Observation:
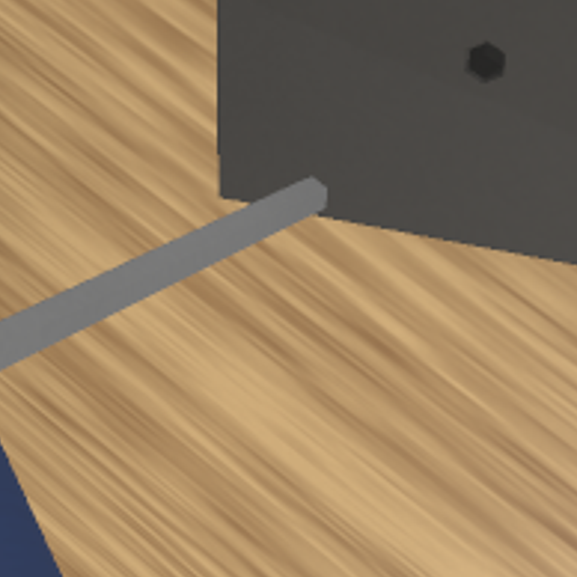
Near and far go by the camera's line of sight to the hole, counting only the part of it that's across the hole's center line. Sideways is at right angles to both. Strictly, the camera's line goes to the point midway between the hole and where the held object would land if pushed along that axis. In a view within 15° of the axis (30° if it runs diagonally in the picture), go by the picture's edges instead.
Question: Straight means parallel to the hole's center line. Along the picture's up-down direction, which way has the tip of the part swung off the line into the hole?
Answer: Downward

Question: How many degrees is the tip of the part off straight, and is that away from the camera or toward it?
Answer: 10°, away from the camera

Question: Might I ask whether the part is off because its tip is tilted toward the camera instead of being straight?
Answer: No

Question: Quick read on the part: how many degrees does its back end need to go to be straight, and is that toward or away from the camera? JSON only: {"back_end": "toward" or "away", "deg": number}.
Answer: {"back_end": "away", "deg": 10}
